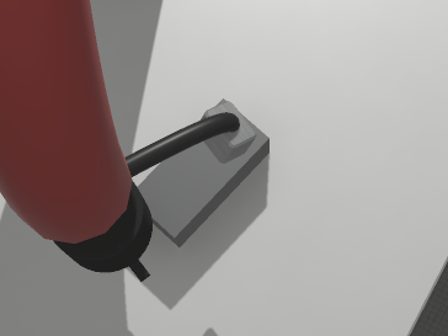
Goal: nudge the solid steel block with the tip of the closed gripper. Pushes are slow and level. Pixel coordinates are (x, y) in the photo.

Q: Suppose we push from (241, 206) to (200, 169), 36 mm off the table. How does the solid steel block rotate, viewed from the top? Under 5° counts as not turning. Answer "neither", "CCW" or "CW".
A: neither
